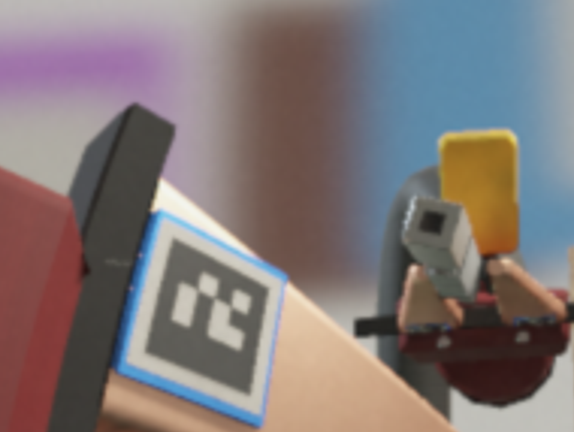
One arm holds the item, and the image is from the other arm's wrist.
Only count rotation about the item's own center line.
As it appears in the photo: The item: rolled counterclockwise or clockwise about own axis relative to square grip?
Clockwise

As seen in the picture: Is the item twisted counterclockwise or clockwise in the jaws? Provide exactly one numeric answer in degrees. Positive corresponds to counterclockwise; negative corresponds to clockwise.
-18

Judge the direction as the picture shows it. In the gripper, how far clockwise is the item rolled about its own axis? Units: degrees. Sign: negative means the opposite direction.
+18

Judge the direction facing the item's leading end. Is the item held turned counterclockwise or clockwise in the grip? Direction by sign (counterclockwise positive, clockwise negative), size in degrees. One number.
-18

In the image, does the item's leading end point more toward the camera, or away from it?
Toward
